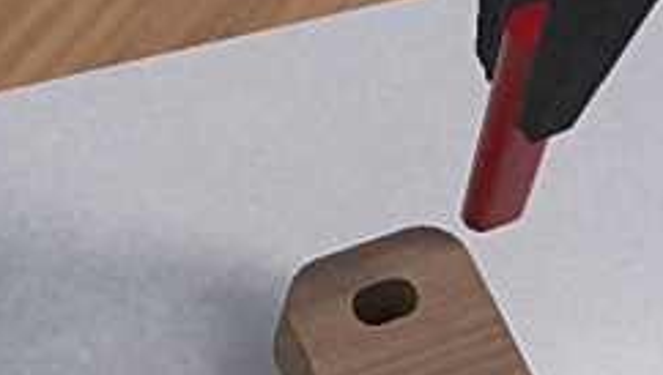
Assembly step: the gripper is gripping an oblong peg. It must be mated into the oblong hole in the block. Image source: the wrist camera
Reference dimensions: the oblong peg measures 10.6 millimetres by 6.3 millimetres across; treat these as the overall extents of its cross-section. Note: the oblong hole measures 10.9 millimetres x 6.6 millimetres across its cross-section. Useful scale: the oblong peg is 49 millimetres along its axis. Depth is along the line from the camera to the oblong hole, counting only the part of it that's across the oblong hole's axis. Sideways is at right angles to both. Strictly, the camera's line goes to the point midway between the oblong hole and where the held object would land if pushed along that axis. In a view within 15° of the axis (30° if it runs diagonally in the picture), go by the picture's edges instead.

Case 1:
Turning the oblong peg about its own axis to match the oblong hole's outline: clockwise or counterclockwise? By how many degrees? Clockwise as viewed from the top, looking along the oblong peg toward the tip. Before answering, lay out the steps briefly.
Across its tip, its midline runs from [462, 221] to [522, 198]
Matched to the oblong hole, that would run from [462, 221] to [522, 198]
So it's rolled about 0°
=> 0°
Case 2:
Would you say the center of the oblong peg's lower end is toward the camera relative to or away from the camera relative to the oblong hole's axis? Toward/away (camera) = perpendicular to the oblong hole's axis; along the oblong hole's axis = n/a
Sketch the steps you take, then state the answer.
Tip at [492, 210], oblong hole at [385, 301]
Gap along the axis ≈ 3.0 mm
Pushed straight in, it lands at [487, 218]
Its miss has a component of 122.7 px away from the camera
Scale that way ≈ 5.65 px/mm
Offset = 122.7 / 5.65 = 21.7 mm
=> away
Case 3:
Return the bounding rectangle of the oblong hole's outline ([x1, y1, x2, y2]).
[351, 277, 418, 326]
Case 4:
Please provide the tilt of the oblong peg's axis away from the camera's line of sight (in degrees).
29°
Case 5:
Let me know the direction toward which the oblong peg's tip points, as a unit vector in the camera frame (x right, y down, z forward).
[0.05, 0.47, 0.88]
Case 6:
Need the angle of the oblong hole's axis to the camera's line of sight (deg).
24°
